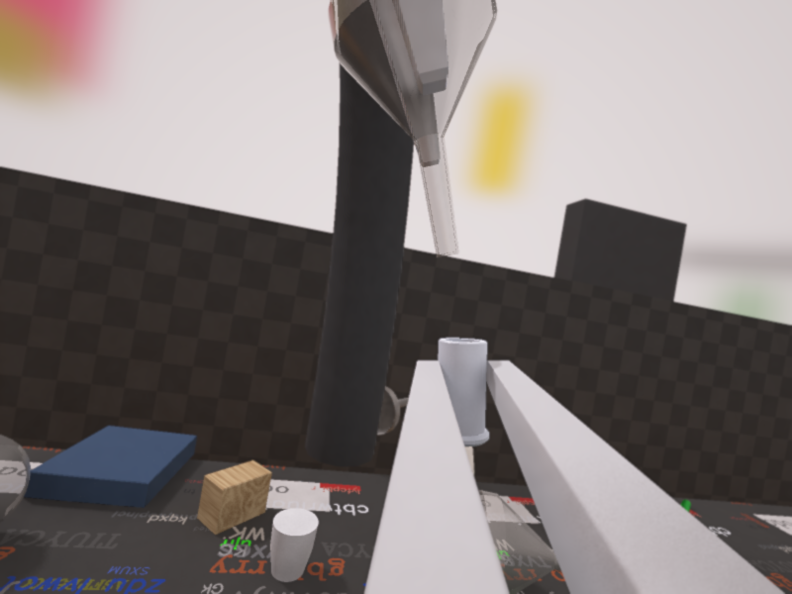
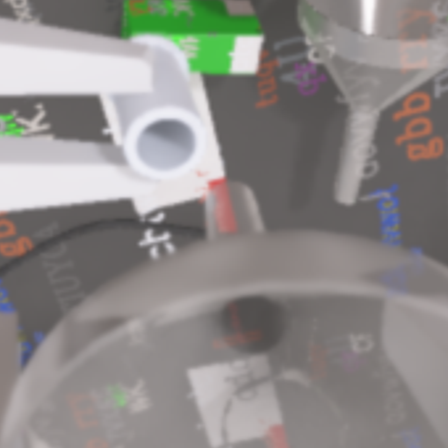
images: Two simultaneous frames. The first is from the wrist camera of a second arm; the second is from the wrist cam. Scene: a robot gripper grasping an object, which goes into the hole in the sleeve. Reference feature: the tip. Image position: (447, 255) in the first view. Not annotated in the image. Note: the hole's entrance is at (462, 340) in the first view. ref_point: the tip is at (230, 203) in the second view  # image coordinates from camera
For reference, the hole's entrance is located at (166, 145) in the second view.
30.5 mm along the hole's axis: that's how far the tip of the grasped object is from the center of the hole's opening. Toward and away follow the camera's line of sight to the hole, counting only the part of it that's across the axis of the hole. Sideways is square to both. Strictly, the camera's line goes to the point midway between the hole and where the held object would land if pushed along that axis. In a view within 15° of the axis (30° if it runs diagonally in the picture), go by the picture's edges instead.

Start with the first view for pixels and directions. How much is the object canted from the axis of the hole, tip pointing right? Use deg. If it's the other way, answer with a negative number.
+10.2
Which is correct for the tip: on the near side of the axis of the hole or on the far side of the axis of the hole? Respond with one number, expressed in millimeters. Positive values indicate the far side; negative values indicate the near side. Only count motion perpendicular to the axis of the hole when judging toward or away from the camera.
+6
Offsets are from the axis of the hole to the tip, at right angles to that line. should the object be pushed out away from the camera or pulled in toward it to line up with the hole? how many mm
pulled in toward the camera, 6 mm
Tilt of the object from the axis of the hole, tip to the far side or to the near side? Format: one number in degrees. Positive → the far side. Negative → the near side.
+9.3
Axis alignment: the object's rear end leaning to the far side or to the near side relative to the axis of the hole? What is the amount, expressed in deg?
Near side, 9.3 degrees
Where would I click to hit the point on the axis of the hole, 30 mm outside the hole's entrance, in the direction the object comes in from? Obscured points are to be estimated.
(465, 254)
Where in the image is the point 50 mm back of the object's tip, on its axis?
(426, 114)
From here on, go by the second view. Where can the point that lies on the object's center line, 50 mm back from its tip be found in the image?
(257, 357)
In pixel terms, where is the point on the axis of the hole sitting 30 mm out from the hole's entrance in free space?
(191, 230)
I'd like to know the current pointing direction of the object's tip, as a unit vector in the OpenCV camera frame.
[0.13, -0.33, 0.93]
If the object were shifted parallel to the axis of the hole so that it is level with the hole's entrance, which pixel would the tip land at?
(198, 119)
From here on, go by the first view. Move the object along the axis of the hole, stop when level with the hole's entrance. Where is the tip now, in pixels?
(445, 338)
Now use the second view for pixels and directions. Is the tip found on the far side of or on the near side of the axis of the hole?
Near side
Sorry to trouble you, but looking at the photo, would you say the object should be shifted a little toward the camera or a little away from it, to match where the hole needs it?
away
